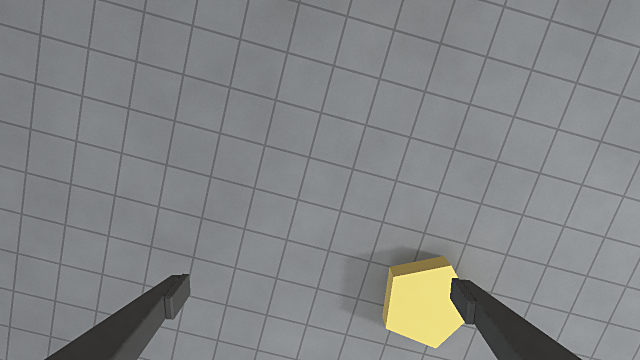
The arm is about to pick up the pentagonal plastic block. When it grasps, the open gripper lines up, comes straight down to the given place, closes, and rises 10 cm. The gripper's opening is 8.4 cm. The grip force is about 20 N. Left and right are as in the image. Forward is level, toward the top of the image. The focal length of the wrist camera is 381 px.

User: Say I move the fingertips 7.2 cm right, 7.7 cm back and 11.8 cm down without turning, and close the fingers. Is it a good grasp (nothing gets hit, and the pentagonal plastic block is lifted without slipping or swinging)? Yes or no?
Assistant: Yes
